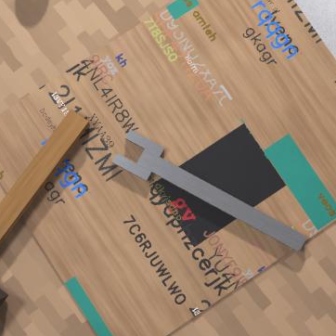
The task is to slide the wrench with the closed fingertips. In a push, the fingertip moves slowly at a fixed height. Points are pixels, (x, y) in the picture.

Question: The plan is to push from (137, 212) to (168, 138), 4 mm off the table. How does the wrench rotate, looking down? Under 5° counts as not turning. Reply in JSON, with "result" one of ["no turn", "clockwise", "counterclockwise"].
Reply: {"result": "clockwise"}
